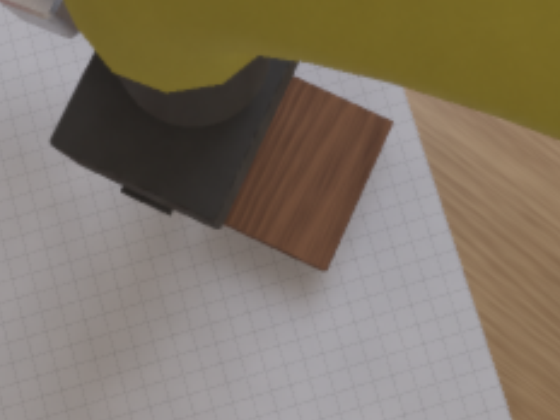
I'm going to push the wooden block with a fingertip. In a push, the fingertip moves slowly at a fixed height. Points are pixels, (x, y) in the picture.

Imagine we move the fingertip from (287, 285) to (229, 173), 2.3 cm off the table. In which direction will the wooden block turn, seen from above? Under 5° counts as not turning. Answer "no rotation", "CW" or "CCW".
CW
